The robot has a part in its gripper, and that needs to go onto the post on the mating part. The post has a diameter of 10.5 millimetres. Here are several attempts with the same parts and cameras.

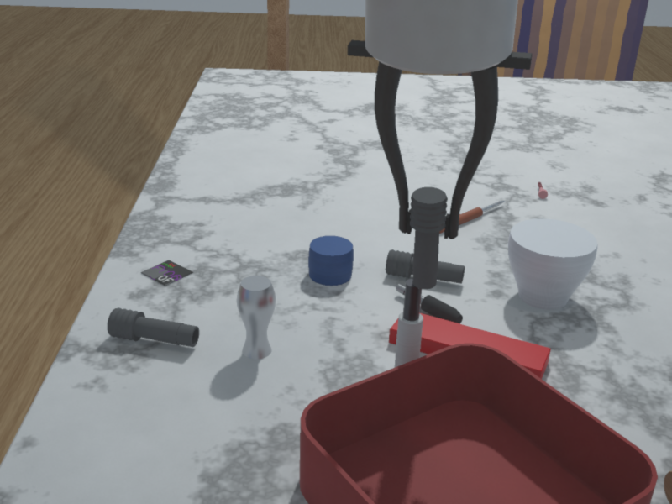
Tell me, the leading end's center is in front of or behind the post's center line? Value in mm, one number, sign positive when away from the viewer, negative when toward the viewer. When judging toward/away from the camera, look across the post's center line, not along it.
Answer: 0
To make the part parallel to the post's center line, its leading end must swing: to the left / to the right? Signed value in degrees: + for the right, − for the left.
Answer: -2
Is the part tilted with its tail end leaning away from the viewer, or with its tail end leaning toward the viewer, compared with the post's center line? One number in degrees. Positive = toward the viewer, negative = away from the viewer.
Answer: 6

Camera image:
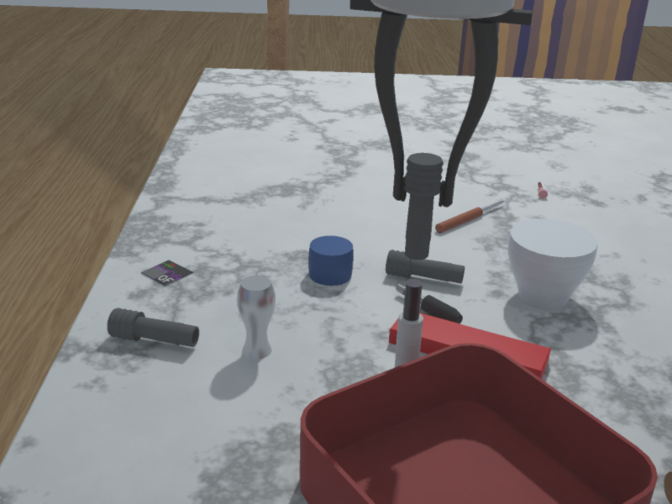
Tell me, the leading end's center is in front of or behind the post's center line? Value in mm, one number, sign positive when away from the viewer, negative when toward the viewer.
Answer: 0
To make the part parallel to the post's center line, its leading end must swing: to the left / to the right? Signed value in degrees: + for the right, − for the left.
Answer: 0
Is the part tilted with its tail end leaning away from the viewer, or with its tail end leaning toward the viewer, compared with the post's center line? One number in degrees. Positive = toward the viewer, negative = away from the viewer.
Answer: 0

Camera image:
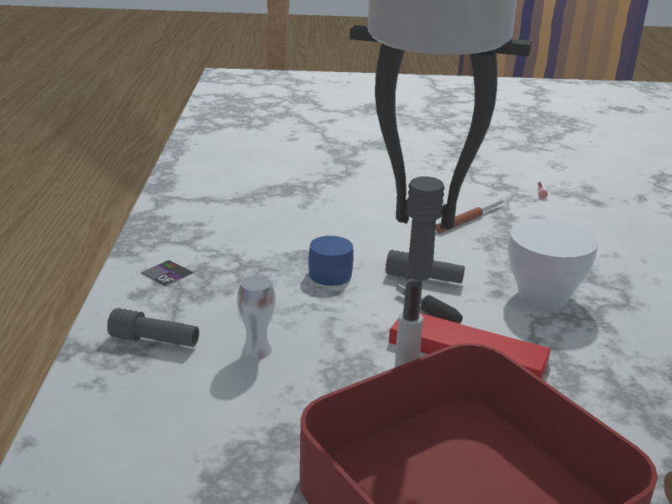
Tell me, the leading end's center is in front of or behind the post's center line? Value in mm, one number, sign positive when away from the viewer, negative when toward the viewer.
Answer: 2
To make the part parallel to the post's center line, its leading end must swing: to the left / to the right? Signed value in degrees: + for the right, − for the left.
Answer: -1
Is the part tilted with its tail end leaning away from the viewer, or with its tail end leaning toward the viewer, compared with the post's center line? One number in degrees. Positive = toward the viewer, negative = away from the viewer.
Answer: 3

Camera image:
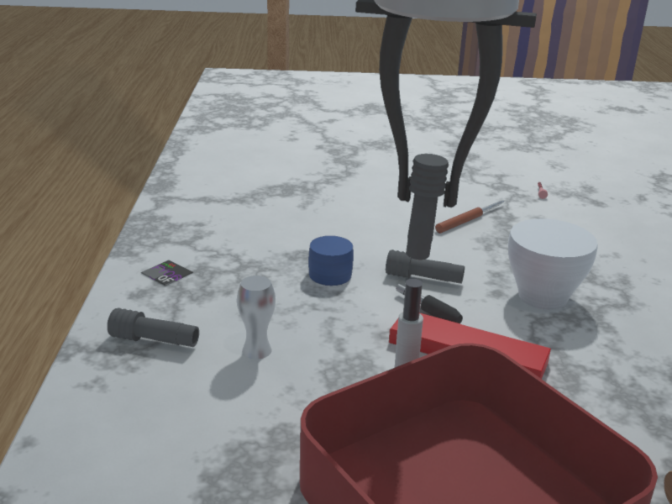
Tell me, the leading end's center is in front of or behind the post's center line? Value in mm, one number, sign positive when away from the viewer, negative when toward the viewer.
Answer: 4
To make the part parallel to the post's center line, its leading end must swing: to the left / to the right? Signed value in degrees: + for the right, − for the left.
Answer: 3
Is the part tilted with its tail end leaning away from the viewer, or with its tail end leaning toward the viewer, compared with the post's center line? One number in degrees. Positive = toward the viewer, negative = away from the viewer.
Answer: -1

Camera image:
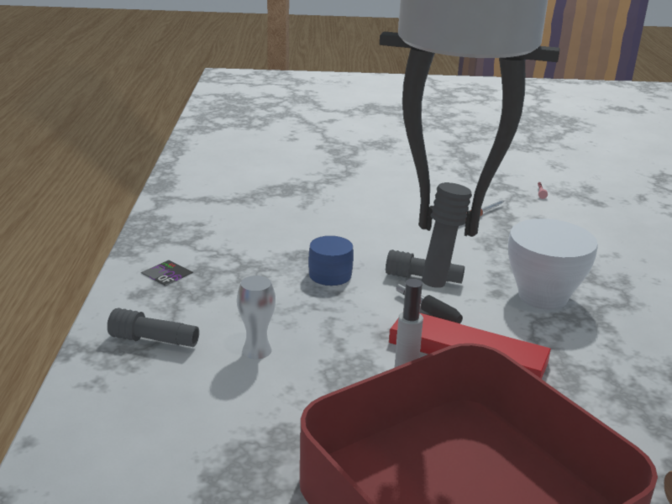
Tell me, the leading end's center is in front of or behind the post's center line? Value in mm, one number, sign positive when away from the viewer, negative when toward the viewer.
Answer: -1
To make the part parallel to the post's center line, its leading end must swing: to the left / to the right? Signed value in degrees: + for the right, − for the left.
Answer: 6
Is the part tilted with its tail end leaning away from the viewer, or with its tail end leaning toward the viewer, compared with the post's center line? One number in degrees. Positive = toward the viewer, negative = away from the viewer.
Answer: -4

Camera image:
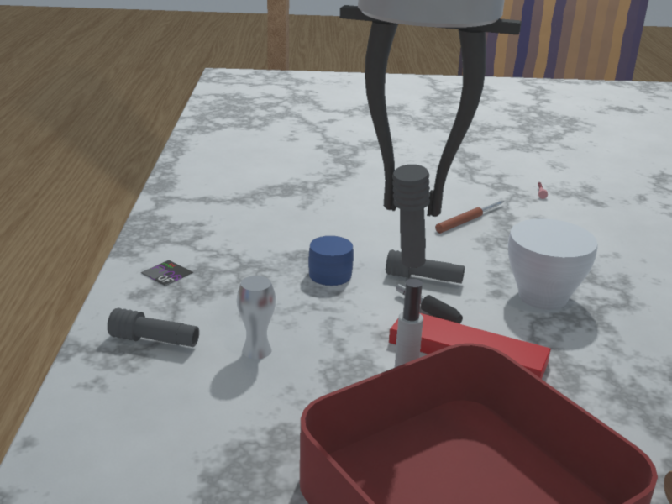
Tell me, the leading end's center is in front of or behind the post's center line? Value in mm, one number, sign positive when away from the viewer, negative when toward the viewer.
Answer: 0
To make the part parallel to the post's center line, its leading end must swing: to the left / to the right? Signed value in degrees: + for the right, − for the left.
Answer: -6
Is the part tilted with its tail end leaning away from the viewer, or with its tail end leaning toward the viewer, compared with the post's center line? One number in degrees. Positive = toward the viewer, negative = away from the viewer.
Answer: 8

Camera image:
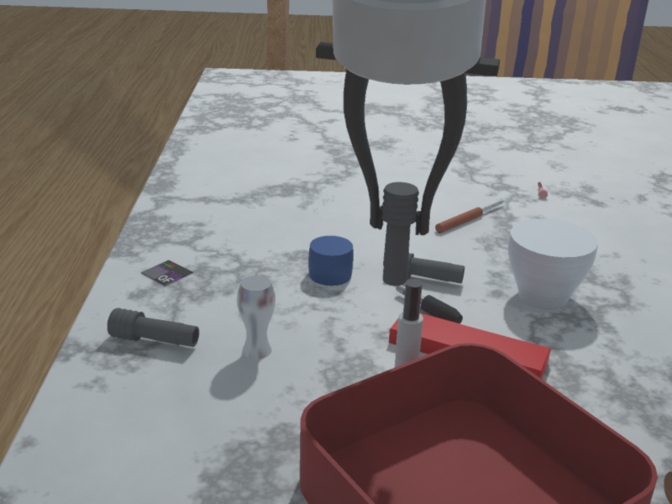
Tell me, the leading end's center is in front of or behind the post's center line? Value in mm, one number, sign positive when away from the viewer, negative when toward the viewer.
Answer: 1
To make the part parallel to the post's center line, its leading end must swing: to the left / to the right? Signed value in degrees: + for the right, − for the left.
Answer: 0
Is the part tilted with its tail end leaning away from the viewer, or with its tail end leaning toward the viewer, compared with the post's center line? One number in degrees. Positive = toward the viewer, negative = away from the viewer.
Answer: 0

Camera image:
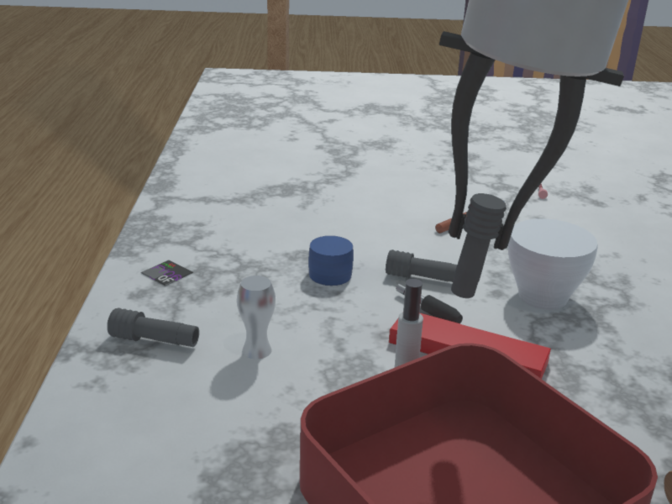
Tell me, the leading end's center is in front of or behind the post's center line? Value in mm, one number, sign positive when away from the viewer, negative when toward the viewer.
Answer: -7
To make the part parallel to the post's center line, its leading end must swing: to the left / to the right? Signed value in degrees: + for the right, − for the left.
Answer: 8
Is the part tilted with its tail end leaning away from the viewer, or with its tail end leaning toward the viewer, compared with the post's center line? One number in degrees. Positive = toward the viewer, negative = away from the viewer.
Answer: 0
